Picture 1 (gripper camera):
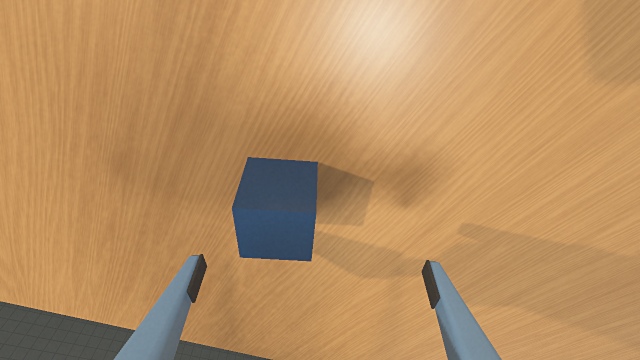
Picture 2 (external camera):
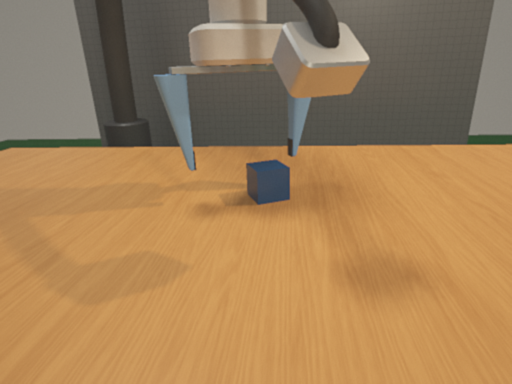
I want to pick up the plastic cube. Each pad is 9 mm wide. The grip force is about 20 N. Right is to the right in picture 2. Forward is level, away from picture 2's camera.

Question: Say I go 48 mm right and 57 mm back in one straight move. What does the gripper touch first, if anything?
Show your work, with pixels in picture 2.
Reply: Path of the gripper's tip: [244, 162] to [302, 179]
Height above the table: 33 mm to 33 mm
Nothing is in the way.
Answer: Nothing
